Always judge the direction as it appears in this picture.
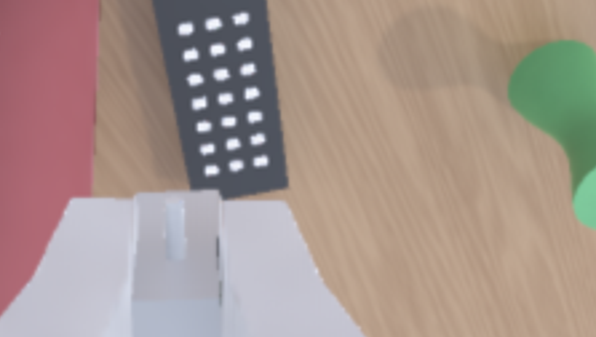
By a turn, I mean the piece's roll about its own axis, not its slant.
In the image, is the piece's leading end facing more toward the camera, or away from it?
Away

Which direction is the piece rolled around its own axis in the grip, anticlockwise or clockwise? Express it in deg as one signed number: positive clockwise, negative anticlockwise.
-3

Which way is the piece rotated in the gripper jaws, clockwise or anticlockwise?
Anticlockwise
